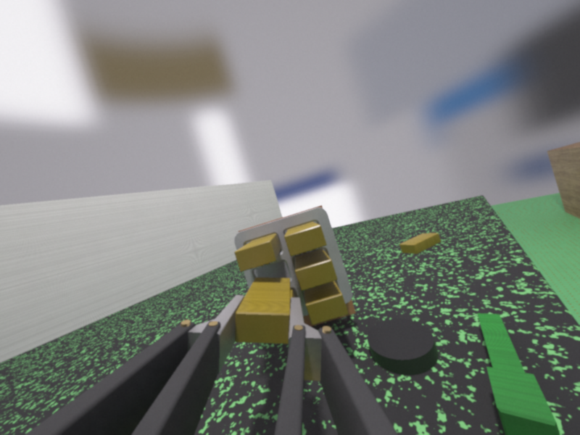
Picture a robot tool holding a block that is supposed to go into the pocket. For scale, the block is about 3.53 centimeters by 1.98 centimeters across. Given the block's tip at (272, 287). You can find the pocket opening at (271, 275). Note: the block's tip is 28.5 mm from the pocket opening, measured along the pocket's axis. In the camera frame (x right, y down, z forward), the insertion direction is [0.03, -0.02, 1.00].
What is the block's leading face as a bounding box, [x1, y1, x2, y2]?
[255, 277, 289, 296]
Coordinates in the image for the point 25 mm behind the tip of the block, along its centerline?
(270, 297)
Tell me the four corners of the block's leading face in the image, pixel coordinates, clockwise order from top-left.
(256, 277), (289, 278), (288, 296), (255, 295)
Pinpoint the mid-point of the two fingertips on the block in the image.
(267, 310)
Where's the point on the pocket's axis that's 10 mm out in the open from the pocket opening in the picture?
(270, 277)
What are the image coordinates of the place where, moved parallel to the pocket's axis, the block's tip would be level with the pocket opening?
(275, 278)
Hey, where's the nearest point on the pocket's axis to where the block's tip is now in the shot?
(268, 283)
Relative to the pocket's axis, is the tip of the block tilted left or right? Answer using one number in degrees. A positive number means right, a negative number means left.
-1
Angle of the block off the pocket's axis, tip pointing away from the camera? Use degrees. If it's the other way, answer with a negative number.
1
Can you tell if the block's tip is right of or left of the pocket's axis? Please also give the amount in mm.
5.0 mm right
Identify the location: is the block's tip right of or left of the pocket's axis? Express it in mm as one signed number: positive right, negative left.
5.0
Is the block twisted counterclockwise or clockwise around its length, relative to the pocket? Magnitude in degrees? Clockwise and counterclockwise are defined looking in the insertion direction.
19 degrees clockwise
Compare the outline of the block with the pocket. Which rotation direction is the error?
Clockwise
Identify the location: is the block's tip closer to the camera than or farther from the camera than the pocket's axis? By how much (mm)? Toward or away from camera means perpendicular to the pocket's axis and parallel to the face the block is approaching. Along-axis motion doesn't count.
1.8 mm farther
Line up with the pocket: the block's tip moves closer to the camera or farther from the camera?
Closer
